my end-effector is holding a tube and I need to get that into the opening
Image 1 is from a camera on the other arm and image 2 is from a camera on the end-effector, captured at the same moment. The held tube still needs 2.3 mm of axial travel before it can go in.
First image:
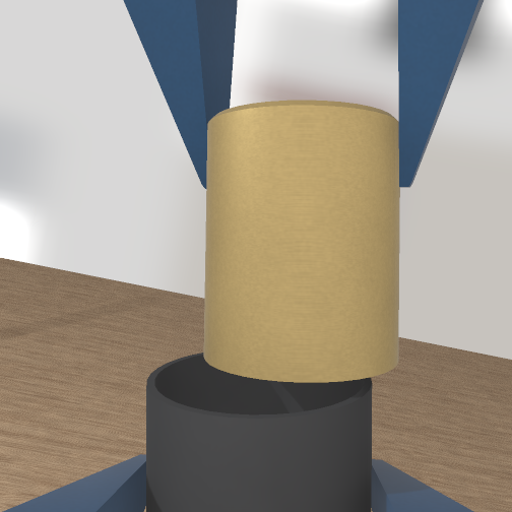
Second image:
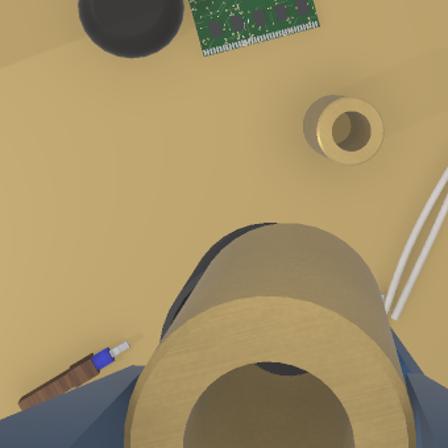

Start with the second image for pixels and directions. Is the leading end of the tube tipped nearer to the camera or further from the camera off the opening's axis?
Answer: further
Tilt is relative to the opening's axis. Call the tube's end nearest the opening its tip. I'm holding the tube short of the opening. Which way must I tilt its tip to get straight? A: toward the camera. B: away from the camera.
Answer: A
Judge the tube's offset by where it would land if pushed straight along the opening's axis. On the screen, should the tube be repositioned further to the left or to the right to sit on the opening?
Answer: It should be repositioned further to the left.
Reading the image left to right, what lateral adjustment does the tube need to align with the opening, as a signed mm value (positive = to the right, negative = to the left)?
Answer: -4 mm
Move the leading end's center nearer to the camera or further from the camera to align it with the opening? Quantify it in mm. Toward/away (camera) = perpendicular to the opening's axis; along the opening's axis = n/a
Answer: further, 10 mm
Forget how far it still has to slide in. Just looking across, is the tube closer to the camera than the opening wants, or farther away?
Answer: closer
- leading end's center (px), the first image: (300, 354)
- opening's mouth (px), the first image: (260, 375)
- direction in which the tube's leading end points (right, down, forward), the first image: [-0.01, 1.00, -0.02]
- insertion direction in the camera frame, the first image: [-0.01, 1.00, 0.01]
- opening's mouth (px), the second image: (260, 356)
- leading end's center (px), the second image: (288, 319)
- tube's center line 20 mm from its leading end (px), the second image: (282, 360)
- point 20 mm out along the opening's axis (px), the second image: (249, 405)
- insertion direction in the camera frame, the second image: [0.03, -0.01, 1.00]
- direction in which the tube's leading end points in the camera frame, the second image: [0.02, 0.02, 1.00]
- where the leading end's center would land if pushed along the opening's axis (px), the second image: (288, 315)
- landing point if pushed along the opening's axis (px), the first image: (300, 365)
